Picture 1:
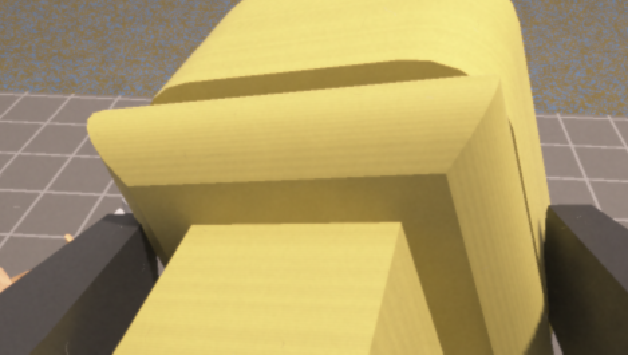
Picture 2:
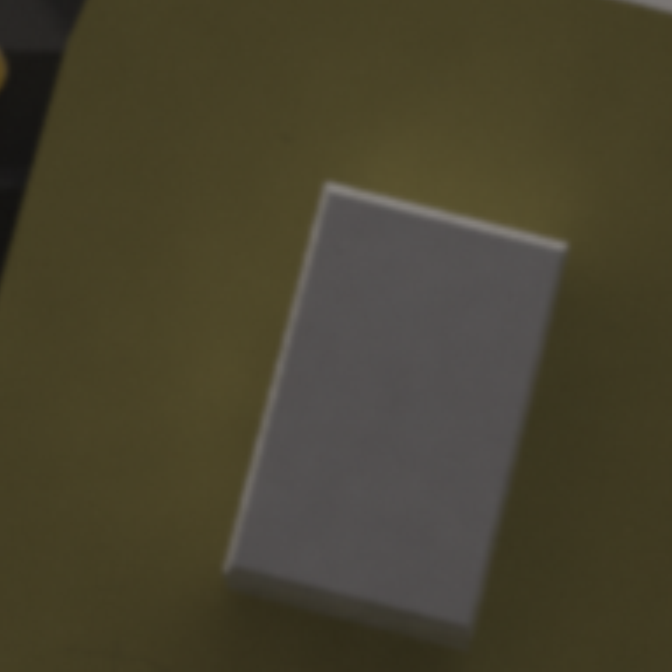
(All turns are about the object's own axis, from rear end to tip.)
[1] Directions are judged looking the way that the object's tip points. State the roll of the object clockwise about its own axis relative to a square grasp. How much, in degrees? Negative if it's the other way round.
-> -15.4
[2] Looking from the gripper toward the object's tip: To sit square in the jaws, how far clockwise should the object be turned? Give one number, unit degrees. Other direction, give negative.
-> 15.4
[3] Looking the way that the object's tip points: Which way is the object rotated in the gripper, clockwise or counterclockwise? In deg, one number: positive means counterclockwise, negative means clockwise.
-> 15.4
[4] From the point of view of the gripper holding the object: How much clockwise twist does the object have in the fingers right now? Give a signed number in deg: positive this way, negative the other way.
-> -15.4
